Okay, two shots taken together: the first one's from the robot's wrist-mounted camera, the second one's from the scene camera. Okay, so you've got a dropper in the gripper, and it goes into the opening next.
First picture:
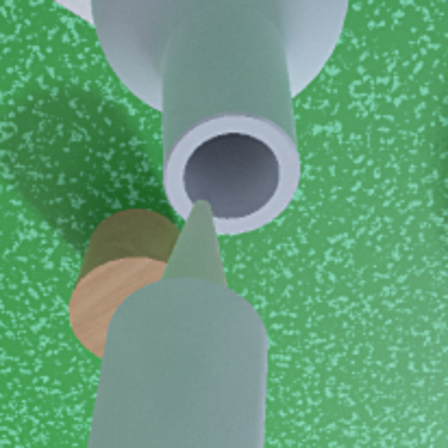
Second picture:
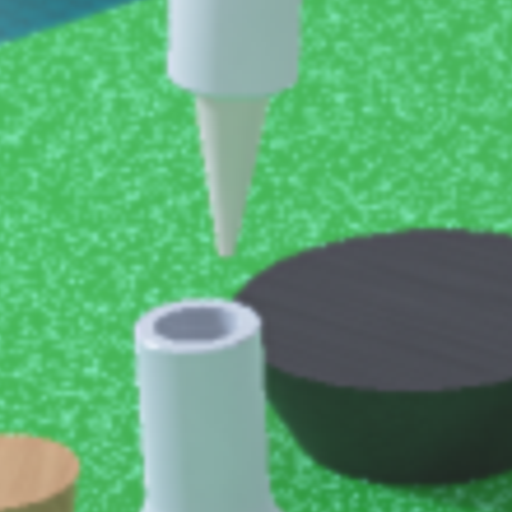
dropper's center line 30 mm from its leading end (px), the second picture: x=233, y=57
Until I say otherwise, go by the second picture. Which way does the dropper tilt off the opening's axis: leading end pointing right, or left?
left
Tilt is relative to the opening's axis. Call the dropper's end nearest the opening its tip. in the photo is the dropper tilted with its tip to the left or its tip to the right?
left
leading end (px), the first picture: x=201, y=208
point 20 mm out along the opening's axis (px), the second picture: x=189, y=198
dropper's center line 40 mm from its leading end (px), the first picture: x=179, y=420
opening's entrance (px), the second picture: x=197, y=324
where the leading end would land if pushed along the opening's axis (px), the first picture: x=199, y=160
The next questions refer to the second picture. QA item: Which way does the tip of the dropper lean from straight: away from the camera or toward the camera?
The tip leans 2.1° toward the camera.
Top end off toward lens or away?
away
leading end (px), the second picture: x=226, y=254
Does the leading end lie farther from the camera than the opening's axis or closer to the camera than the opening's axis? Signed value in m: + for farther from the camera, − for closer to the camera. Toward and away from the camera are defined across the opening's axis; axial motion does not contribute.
0.0012
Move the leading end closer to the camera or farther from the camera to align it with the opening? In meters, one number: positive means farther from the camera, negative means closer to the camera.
-0.0012
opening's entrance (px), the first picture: x=231, y=177
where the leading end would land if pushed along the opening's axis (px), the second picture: x=230, y=318
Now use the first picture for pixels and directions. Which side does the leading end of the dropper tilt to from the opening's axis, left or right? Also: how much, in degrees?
right, 4.9 degrees
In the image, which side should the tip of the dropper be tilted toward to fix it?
Left
